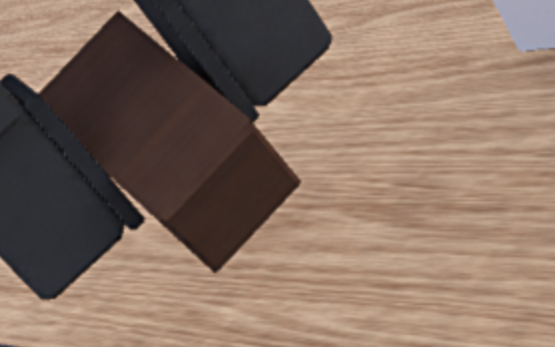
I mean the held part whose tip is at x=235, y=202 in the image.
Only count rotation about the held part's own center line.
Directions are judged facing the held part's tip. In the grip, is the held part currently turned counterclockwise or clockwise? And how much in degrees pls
Counterclockwise, 6 degrees
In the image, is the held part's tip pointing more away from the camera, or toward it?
Toward
